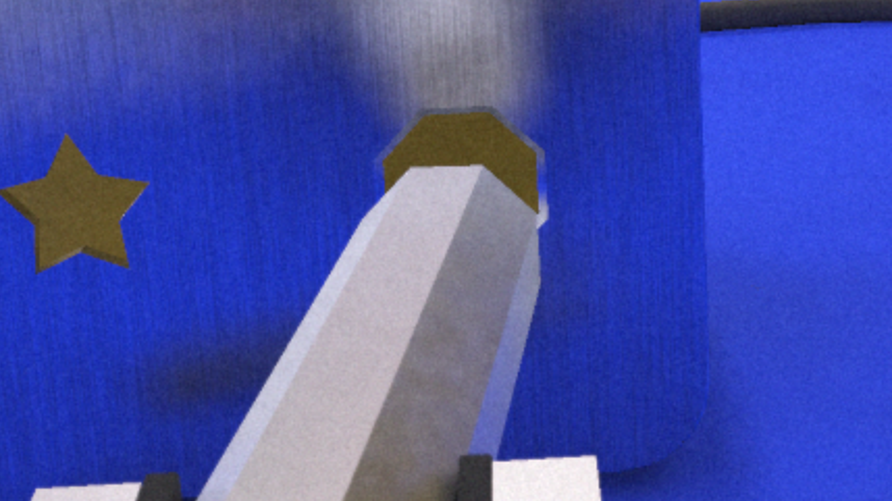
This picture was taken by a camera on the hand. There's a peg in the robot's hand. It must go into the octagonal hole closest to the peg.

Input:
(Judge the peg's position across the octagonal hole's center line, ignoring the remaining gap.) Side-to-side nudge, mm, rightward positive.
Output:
1 mm

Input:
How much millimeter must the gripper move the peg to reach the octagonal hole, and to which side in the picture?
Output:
1 mm to the right

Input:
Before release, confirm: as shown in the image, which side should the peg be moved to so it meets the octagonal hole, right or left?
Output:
Right

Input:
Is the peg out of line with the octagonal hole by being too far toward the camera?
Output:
Yes

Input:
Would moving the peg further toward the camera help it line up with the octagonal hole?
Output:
No

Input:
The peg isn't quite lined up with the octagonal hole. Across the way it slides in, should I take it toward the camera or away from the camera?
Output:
away

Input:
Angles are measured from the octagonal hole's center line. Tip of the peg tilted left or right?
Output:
Right

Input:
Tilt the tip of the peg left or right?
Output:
Left

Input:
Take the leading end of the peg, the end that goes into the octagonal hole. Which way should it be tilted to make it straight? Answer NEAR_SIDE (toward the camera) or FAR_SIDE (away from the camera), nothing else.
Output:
NEAR_SIDE
